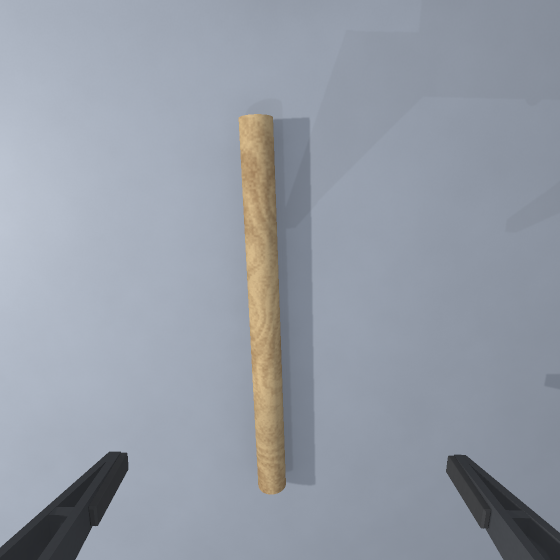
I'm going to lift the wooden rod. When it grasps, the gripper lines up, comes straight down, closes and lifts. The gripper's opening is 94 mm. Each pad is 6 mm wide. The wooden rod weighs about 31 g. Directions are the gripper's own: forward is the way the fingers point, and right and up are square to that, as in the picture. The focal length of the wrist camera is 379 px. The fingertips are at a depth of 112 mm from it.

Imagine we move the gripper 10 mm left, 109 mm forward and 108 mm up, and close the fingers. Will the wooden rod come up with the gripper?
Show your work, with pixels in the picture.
Open fingertips: (175, 132) and (358, 136)
Their height above the table: 7 mm
Way in: clear.
The fingers overlap it by 10 mm from their tips.
Width at the pads: 16 mm
Once gripped, the pads press on it head-on.
Weight: about 31 g
Center of mass: (264, 320), 101 mm horizontally from the middle of where it's gripped
The pads can hold that.
Answer: Yes
